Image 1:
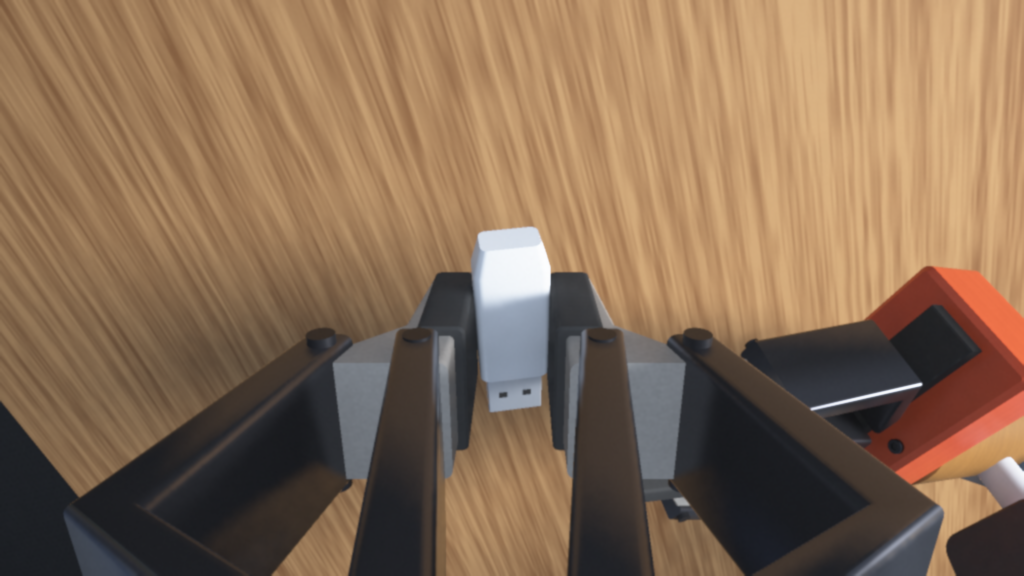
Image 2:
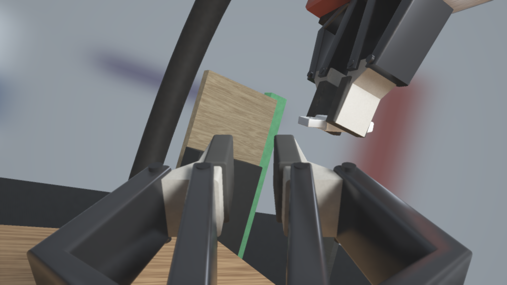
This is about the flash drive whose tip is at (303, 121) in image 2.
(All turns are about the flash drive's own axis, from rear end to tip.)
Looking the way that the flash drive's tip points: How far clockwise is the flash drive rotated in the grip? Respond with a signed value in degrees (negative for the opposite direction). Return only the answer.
-9
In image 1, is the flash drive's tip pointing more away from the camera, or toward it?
Away
